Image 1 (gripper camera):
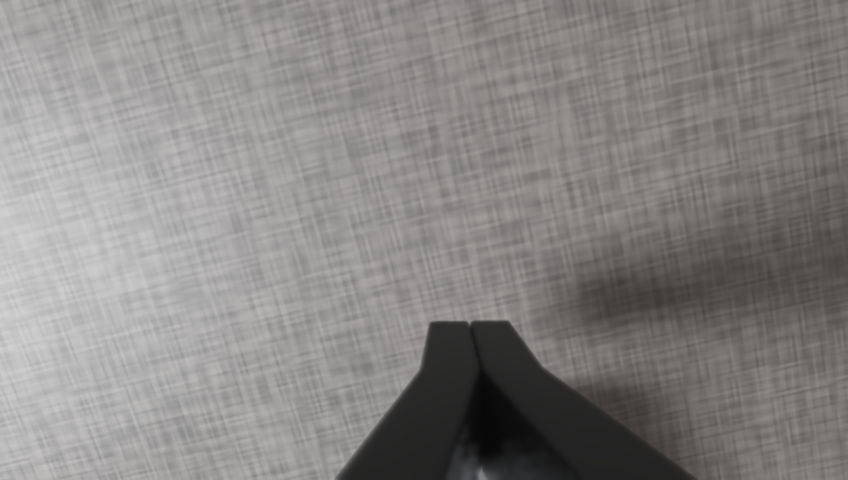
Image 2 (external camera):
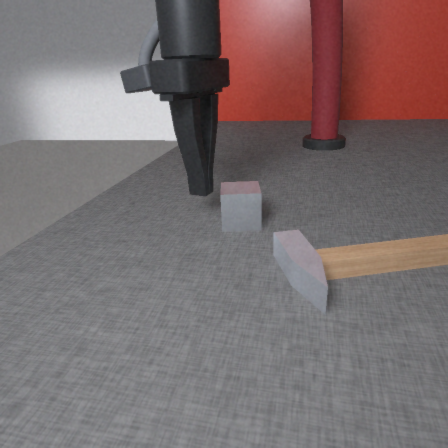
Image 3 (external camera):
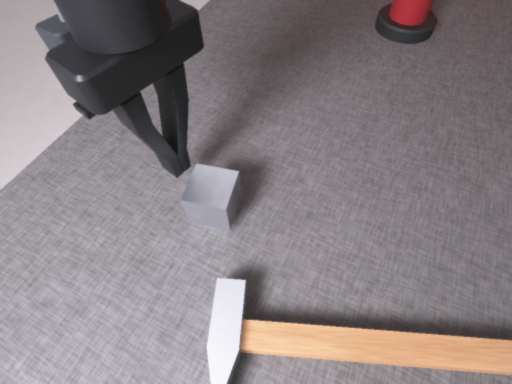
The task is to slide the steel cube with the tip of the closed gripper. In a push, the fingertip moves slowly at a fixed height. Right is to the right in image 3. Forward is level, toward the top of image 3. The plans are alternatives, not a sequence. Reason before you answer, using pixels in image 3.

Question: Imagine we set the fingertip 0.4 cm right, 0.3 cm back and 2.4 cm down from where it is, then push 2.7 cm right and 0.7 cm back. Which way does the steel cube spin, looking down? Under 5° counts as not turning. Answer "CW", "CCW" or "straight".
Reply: Center of mass: (213, 197)
Path: (184, 181) to (209, 186)
Looking along the push, its line passes 2.1 cm left of the center of mass.
Pushing on the left turns it clockwise.
Answer: CW

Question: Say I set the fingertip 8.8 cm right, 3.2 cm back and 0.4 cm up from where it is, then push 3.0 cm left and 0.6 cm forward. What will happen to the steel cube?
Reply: Center of mass: (213, 197)
Path: (261, 188) to (230, 183)
Looking along the push, its line passes 1.1 cm right of the center of mass.
Pushing on the right turns it counterclockwise.
Answer: It slides, and turns counterclockwise by about 15° (seen from above).

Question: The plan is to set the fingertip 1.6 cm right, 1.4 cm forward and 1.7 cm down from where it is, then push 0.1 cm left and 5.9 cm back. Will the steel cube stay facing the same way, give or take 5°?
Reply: Center of mass: (213, 197)
Path: (196, 165) to (188, 211)
Looking along the push, its line passes 2.5 cm right of the center of mass.
Pushing on the right turns it counterclockwise.
Answer: No
